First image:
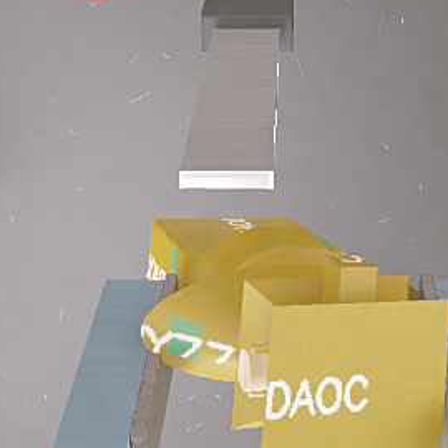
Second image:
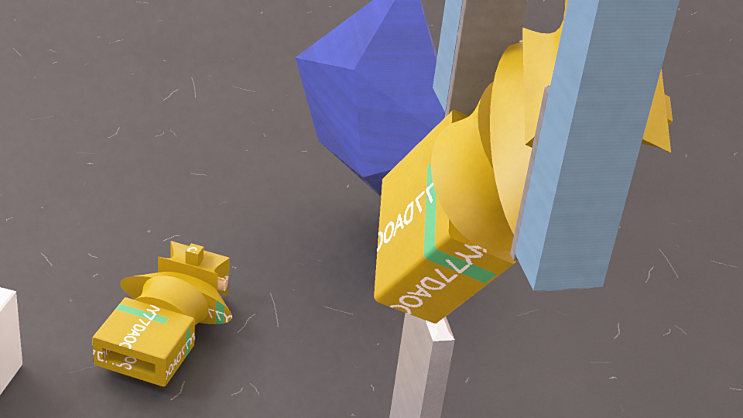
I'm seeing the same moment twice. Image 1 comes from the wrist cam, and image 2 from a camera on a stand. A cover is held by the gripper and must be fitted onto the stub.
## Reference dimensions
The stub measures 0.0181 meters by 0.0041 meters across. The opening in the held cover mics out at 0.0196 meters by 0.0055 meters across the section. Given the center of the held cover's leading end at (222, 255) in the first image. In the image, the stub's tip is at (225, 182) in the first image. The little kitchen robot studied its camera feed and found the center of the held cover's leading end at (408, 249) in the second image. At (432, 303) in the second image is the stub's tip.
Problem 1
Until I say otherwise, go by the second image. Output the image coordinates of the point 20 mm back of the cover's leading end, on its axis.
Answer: (473, 193)
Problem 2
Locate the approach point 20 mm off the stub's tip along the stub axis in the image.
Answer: (447, 216)
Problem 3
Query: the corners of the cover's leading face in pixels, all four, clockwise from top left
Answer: (381, 176), (441, 202), (437, 326), (372, 301)
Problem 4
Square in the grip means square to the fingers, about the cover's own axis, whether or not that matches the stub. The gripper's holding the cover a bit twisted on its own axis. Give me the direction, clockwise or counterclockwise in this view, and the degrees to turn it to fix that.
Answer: Counterclockwise, 5°
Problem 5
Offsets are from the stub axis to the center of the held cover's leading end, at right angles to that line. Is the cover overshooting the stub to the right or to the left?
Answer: left
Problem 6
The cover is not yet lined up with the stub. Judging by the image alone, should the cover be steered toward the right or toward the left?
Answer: Toward the right
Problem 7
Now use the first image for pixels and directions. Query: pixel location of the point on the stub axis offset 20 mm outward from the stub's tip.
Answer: (216, 250)
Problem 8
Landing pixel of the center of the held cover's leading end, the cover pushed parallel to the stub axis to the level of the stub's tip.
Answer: (228, 210)
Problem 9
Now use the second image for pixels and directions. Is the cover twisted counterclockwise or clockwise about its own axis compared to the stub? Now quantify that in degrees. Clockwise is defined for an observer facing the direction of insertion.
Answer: clockwise, 9°
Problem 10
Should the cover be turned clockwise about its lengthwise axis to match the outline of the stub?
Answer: no
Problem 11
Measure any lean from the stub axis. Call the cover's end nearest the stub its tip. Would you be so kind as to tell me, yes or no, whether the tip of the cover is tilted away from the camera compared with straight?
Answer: Yes
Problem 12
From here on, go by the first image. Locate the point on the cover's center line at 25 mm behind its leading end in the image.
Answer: (269, 298)
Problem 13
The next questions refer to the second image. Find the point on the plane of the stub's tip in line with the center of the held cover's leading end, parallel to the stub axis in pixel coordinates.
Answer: (400, 307)
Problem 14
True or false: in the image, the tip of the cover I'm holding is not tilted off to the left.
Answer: False
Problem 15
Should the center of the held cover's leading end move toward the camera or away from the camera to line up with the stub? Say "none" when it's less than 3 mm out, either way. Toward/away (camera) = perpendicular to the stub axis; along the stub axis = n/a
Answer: none
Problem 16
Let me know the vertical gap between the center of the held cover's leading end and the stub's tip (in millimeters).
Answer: 13.4 mm
